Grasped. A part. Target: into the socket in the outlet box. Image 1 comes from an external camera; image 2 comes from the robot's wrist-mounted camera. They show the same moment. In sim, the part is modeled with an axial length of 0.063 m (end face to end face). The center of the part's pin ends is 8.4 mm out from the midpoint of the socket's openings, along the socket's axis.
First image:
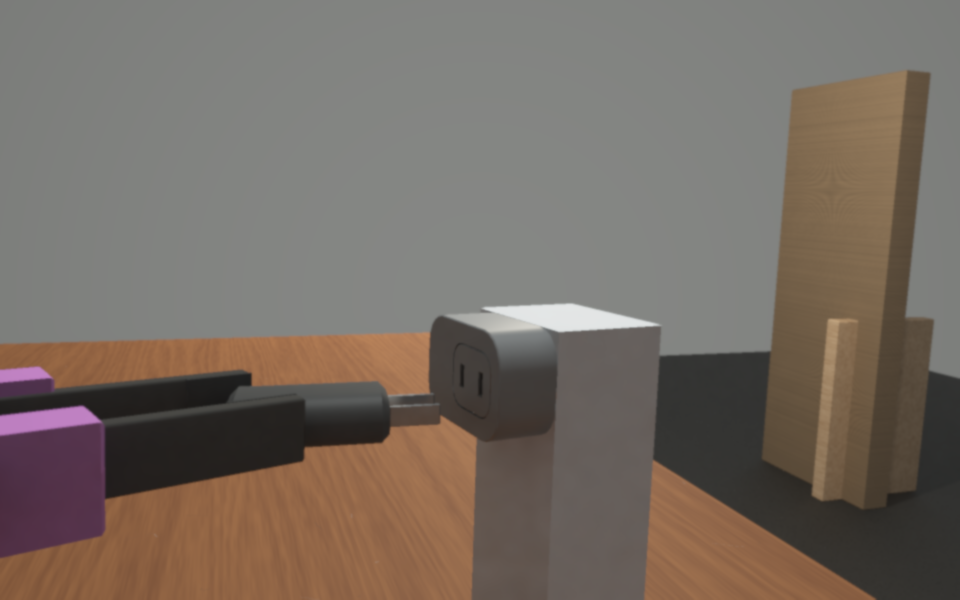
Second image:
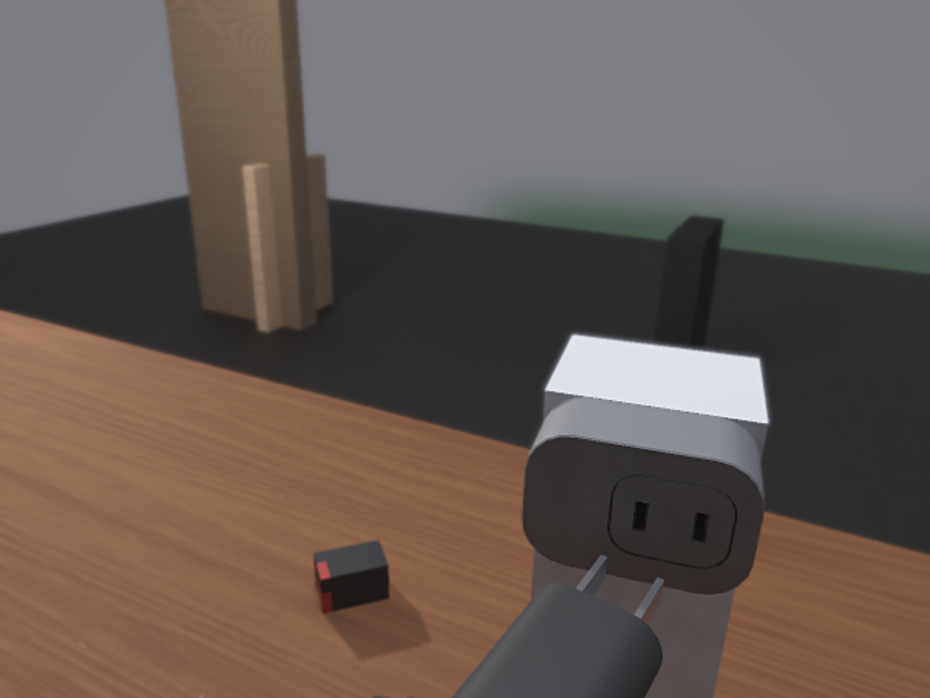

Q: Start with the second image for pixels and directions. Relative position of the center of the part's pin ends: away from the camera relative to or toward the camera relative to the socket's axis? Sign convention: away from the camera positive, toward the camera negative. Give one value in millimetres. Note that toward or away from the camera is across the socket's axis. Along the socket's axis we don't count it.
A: 10
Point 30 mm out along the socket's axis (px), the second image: (661, 616)
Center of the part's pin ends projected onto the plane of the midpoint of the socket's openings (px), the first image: (460, 405)
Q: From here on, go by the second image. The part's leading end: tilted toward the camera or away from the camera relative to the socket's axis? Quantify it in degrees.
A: Toward, 1°
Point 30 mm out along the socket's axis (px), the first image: (380, 388)
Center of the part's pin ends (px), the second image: (631, 577)
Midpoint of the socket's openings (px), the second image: (670, 522)
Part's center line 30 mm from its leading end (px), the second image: (568, 670)
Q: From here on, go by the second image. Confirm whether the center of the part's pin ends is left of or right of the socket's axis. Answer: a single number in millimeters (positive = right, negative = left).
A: -7
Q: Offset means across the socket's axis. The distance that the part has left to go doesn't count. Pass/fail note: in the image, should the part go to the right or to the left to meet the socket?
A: To the right
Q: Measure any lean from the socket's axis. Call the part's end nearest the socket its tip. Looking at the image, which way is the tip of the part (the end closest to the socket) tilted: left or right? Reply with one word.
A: right
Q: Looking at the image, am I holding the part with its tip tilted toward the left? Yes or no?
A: No
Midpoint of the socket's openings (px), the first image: (470, 380)
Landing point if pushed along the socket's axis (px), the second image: (635, 554)
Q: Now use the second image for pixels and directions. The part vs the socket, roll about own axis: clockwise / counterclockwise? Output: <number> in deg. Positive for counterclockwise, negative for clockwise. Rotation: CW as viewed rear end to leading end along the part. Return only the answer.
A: 0
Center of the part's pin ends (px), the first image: (437, 408)
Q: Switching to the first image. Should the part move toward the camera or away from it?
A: toward
